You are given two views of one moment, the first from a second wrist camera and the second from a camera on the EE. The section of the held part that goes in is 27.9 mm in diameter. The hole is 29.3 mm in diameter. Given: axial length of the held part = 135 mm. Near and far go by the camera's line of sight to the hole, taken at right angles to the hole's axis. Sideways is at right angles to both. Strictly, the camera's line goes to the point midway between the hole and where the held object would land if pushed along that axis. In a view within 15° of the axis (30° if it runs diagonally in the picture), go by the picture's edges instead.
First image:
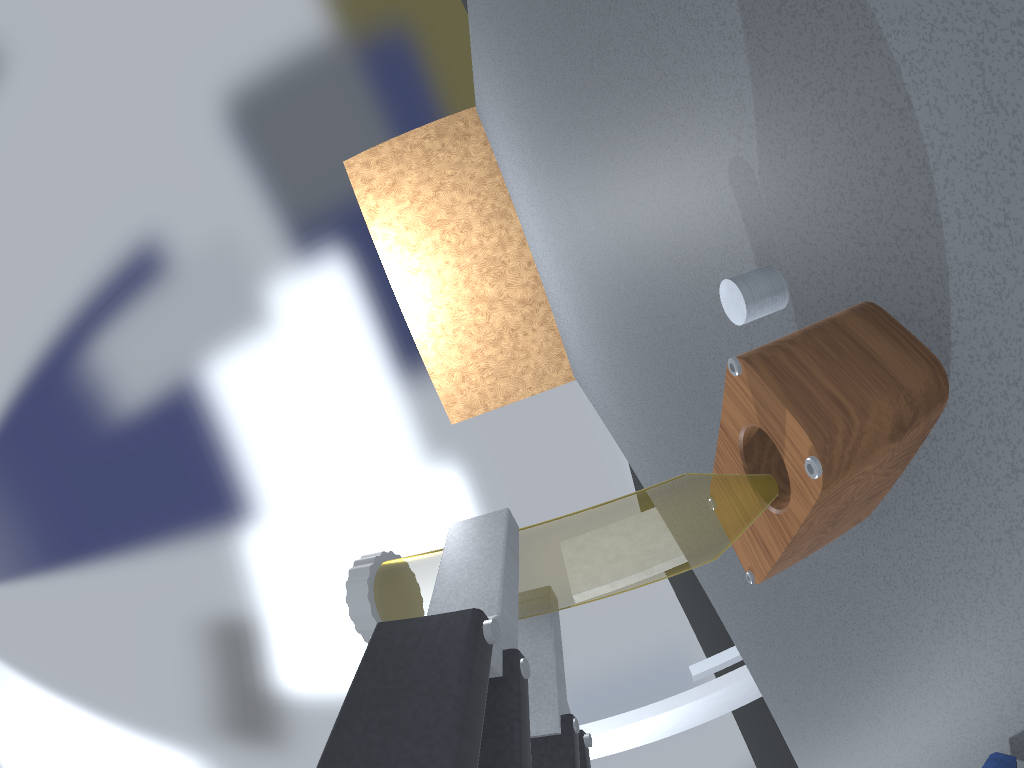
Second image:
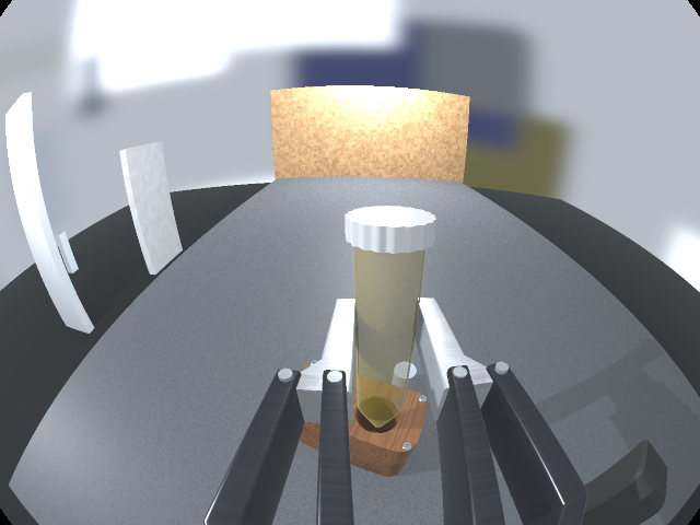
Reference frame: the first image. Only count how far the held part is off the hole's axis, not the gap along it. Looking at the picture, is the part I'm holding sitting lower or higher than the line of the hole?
lower
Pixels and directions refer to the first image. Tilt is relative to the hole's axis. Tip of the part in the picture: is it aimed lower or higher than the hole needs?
lower
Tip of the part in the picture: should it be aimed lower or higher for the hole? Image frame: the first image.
higher
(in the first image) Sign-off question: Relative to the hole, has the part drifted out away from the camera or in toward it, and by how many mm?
In toward the camera, 5.4 mm
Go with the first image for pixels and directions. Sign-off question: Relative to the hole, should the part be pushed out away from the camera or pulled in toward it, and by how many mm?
Out away from the camera, 5.4 mm
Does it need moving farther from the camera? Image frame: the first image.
Yes.
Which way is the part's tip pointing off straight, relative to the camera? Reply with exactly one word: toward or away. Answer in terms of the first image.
toward
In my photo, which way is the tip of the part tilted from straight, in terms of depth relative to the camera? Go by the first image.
Toward the camera
